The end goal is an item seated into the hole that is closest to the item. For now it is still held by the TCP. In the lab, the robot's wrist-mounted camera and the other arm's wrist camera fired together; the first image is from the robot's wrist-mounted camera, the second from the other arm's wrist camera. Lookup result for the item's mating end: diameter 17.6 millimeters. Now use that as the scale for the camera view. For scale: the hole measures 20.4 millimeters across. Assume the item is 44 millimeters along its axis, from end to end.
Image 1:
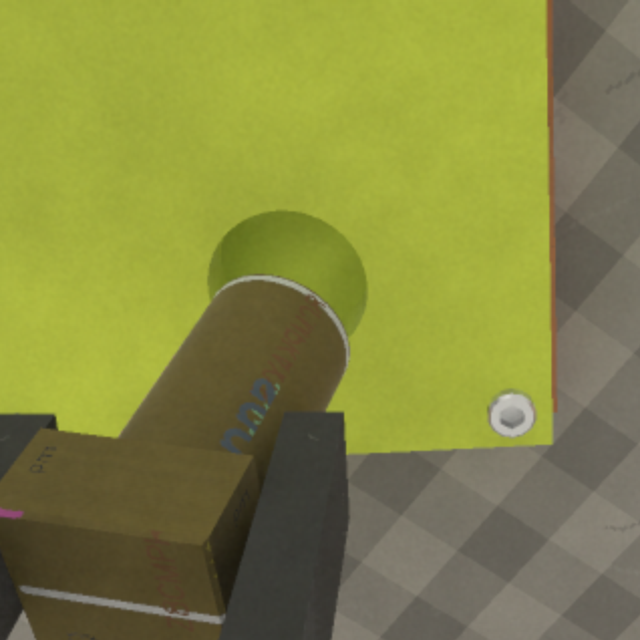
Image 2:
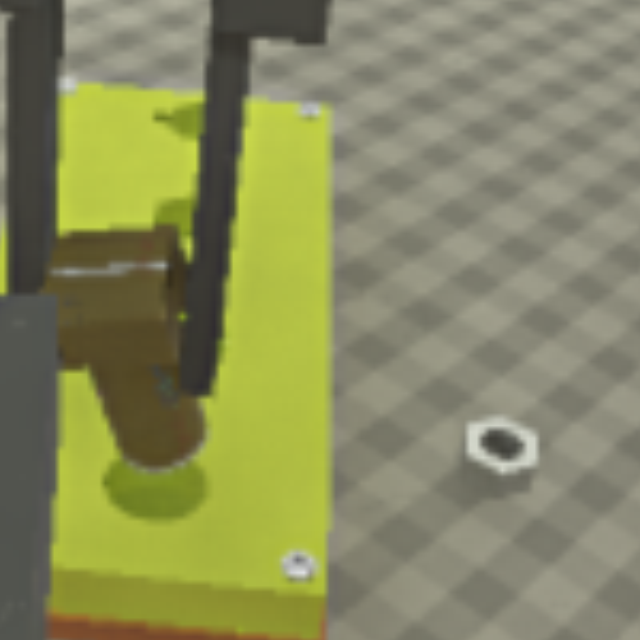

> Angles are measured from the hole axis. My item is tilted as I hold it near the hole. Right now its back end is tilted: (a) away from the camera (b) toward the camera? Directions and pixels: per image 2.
b
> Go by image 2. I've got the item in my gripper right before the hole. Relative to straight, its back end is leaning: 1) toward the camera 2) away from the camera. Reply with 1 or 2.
1
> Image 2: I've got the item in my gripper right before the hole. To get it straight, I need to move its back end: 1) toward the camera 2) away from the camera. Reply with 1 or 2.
2
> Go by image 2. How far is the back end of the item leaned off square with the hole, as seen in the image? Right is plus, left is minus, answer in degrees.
-14.8°
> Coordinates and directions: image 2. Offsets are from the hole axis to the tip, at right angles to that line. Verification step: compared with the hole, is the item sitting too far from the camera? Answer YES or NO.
NO
